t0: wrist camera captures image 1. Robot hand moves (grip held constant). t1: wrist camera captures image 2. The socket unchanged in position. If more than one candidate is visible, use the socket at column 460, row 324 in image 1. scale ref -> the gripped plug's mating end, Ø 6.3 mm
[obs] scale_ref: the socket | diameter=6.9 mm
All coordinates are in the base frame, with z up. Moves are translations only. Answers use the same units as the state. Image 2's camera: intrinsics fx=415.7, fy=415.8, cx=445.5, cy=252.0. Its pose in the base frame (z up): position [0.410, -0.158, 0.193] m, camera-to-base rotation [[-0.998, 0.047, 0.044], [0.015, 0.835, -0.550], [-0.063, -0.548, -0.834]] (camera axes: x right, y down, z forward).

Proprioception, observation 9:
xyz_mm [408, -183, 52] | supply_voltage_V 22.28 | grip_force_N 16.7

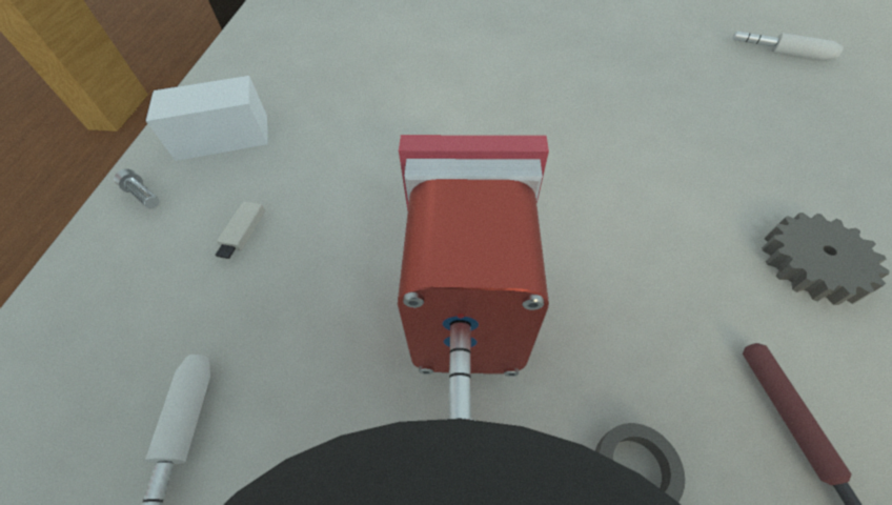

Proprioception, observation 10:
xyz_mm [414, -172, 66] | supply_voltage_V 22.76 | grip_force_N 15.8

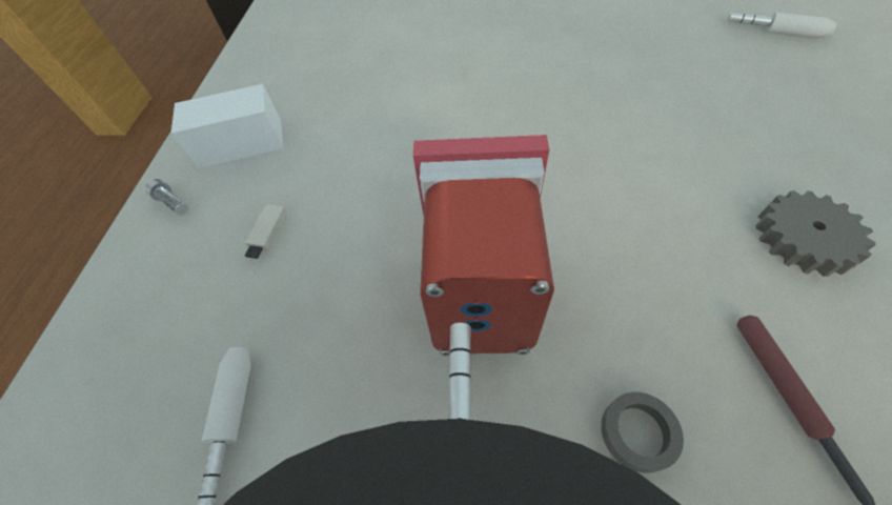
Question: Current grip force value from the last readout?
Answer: 15.8 N
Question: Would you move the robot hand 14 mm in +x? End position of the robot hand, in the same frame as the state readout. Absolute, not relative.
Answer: [428, -172, 66]
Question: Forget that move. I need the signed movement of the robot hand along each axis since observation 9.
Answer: [6, 11, 14]
